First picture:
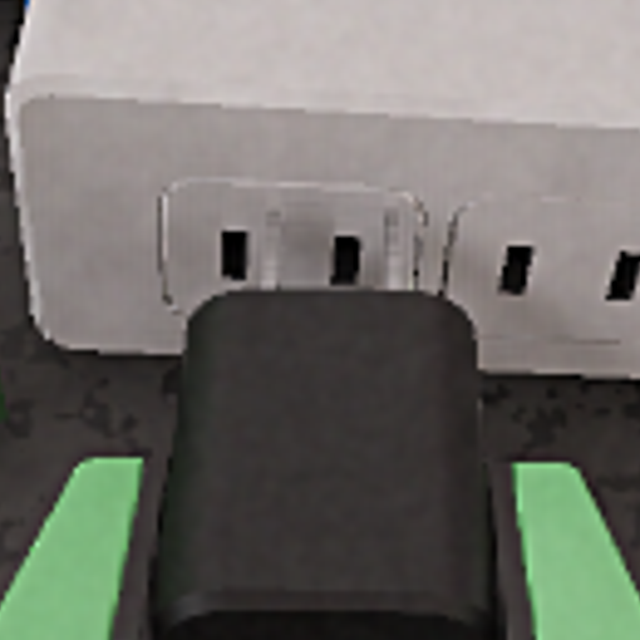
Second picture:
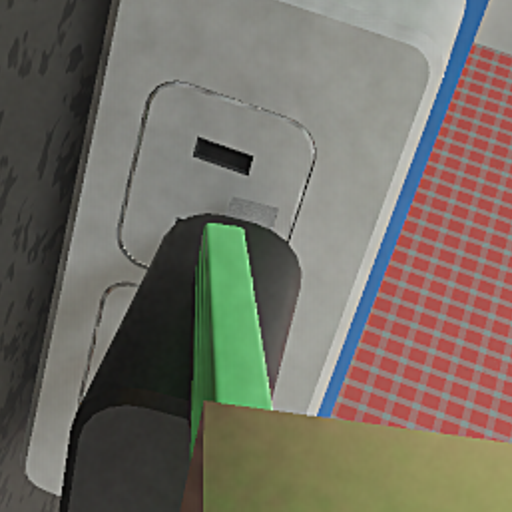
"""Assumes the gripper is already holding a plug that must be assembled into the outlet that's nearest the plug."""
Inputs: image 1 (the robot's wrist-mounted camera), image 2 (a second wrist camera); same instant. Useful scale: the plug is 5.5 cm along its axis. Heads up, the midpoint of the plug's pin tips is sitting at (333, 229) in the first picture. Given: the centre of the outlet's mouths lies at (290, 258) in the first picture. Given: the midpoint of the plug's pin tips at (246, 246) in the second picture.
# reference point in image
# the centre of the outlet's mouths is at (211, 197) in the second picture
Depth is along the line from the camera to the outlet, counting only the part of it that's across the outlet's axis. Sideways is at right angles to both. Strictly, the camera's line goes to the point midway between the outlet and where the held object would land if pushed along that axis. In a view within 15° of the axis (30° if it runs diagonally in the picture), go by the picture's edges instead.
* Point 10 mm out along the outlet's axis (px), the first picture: (287, 324)
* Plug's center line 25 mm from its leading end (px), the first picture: (329, 396)
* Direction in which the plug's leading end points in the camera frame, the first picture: [0.01, -0.71, 0.70]
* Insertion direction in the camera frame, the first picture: [0.01, -0.76, 0.65]
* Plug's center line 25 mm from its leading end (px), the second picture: (208, 347)
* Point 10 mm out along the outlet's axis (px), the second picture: (190, 230)
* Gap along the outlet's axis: 2 mm
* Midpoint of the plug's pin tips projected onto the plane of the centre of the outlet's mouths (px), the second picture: (248, 241)
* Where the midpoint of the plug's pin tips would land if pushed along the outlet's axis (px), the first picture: (333, 219)

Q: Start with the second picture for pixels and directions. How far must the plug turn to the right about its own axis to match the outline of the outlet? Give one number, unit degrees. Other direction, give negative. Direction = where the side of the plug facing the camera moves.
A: 4

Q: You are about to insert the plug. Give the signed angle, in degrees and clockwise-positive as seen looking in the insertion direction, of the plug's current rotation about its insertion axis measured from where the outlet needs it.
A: -4°

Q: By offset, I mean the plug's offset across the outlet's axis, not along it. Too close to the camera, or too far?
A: Too far.

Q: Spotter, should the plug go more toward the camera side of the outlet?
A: Yes

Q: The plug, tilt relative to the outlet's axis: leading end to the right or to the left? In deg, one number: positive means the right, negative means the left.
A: -4

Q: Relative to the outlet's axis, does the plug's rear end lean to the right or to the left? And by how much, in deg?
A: 4 degrees right
